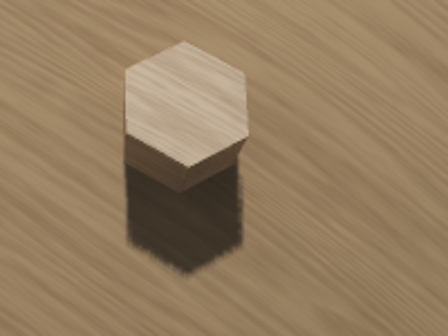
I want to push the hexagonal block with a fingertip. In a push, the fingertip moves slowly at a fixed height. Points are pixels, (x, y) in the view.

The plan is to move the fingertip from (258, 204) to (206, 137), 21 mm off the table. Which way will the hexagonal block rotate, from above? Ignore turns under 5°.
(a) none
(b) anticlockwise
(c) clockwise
a
